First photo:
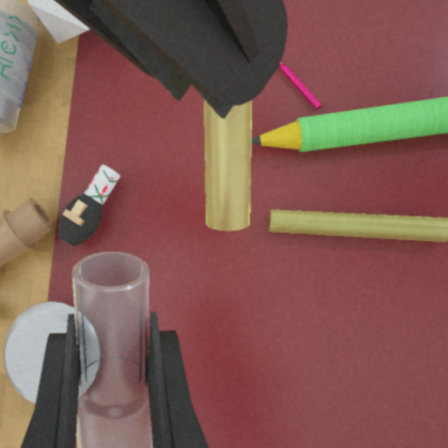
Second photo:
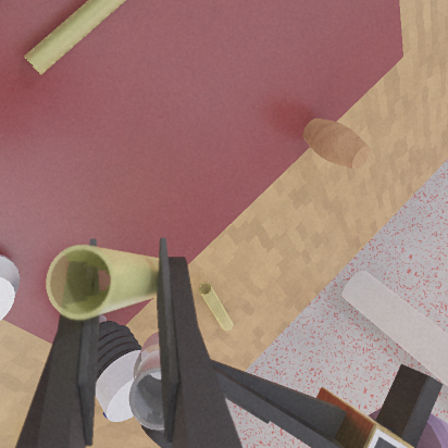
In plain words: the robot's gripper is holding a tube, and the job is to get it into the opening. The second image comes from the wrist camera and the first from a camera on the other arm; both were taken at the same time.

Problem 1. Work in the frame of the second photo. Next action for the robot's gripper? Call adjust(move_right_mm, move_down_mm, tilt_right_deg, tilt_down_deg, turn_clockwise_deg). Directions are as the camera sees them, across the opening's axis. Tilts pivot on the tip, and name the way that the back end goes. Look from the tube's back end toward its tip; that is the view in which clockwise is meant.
adjust(-0.6, 33.6, 7, 0, 0)
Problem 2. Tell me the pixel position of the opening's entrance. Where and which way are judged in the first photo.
(110, 269)
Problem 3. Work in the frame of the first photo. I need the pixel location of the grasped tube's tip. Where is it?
(227, 223)
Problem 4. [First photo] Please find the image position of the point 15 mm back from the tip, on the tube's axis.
(227, 163)
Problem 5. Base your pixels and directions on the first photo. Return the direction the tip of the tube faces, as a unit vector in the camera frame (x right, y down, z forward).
[0.07, 0.93, 0.35]
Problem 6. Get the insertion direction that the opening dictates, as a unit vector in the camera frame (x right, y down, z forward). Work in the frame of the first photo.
[0.00, 0.90, 0.45]
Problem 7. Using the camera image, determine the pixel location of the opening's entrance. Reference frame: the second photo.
(157, 398)
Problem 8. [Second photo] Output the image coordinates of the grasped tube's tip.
(159, 276)
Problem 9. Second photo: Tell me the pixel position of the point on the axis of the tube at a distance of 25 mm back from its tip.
(143, 277)
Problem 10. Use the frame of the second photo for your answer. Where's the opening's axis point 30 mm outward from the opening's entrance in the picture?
(152, 432)
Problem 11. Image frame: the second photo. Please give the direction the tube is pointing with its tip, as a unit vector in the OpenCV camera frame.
[0.15, 0.24, 0.96]
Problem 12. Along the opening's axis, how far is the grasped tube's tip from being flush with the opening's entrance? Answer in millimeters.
2.2 mm
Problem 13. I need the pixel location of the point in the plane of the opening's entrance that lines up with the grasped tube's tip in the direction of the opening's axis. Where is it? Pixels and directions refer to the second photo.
(159, 276)
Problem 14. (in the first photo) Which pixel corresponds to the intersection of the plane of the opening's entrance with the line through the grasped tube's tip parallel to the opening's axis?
(226, 231)
